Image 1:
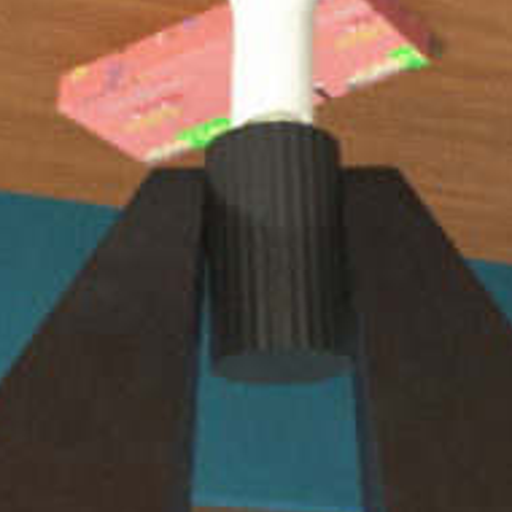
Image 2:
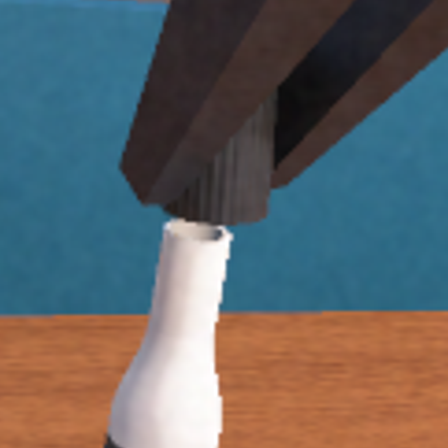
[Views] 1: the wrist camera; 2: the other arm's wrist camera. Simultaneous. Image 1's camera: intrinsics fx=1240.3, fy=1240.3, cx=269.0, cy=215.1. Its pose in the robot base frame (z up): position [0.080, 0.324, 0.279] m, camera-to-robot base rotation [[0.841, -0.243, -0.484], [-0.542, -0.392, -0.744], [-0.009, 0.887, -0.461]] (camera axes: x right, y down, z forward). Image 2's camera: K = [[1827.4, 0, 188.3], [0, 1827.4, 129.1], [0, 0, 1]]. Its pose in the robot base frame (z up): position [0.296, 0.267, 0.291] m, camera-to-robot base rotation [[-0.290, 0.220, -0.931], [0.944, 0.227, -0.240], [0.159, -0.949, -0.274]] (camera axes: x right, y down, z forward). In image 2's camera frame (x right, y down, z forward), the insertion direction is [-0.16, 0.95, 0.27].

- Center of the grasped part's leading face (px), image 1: [272, 150]
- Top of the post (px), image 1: [273, 131]
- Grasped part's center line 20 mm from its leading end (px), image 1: [277, 285]
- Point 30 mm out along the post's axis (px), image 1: [271, 324]
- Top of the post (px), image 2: [197, 230]
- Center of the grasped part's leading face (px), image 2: [214, 210]
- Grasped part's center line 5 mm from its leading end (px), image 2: [216, 182]
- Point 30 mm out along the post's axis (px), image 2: [225, 69]
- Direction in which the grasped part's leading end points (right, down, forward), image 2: [-0.06, 0.97, 0.23]
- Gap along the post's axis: 5 mm
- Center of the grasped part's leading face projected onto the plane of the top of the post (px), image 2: [209, 236]
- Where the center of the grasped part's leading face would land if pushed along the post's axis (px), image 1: [272, 119]
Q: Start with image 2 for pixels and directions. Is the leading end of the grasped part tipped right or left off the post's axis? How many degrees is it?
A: 6° right
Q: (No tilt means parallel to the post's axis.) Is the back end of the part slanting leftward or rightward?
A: It slants leftward.
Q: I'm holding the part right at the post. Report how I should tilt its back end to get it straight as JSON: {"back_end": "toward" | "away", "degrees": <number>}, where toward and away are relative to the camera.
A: {"back_end": "toward", "degrees": 2}
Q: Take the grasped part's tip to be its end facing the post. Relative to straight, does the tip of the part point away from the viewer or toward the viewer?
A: toward
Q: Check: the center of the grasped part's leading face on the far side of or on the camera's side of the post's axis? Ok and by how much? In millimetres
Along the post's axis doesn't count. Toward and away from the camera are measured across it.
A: 2 mm to the camera's side
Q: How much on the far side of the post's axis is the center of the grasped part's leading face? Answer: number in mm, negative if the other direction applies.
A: -2
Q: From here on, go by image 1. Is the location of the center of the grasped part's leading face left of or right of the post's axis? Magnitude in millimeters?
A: 0 mm
